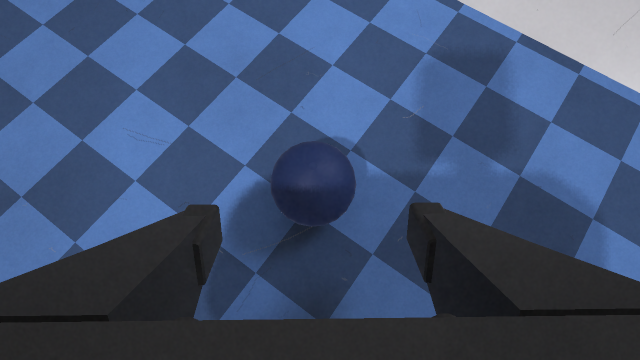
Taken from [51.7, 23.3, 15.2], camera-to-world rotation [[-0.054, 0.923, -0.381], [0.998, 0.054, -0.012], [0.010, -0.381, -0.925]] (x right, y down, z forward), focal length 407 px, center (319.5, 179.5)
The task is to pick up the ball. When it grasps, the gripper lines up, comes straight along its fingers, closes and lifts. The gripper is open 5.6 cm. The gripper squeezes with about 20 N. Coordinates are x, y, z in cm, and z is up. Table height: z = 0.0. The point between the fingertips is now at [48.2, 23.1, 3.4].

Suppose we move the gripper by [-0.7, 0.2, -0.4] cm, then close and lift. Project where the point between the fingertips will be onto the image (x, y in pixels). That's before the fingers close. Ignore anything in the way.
[322, 205]

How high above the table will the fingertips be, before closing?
3.0 cm

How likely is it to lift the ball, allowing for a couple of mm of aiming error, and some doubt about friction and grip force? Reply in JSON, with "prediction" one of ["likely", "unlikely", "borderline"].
{"prediction": "unlikely"}

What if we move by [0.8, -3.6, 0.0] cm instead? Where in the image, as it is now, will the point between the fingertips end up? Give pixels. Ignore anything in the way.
[189, 243]

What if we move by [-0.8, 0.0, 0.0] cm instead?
[316, 199]
